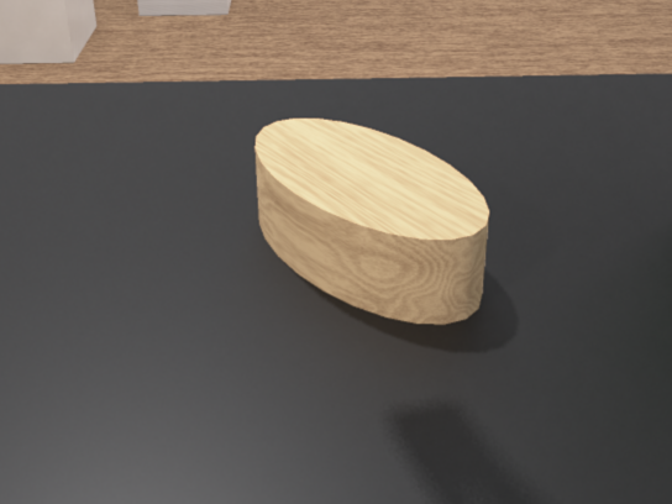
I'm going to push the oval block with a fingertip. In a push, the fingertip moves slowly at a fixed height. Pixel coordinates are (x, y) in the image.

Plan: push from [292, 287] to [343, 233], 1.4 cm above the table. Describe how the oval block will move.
It slides along with almost no turn.
